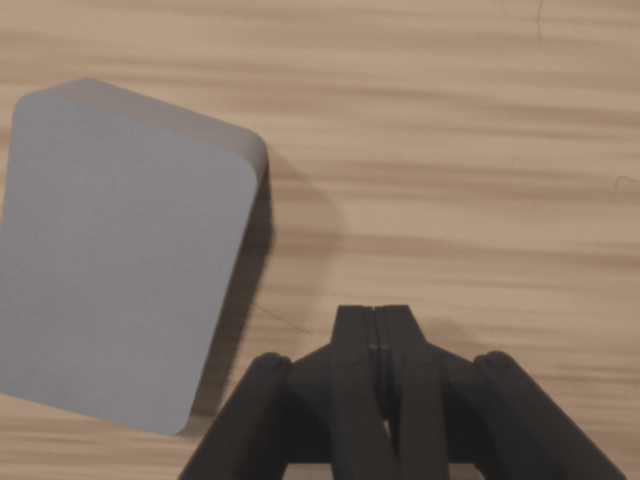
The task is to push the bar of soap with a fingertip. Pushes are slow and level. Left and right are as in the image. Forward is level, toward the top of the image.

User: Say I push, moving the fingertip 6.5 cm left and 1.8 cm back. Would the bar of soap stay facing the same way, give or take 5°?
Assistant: No
